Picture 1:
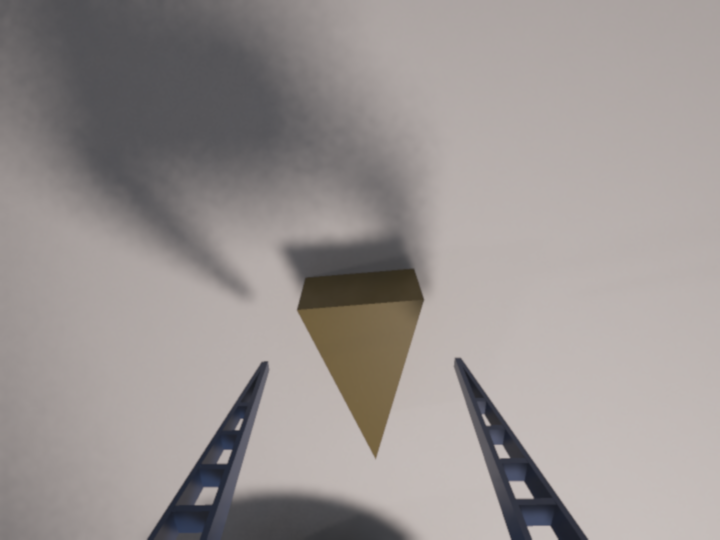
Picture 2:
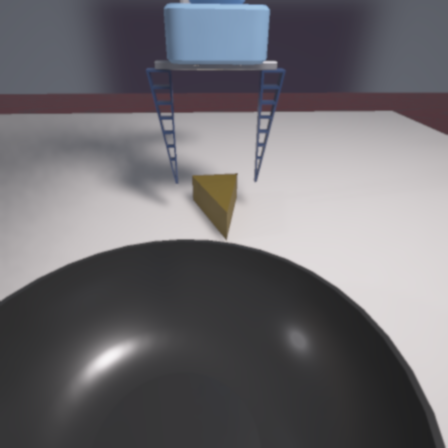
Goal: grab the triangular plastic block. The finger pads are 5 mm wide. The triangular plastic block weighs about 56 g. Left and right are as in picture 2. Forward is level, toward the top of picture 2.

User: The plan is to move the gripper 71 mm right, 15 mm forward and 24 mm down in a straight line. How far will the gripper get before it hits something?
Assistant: About 22 mm
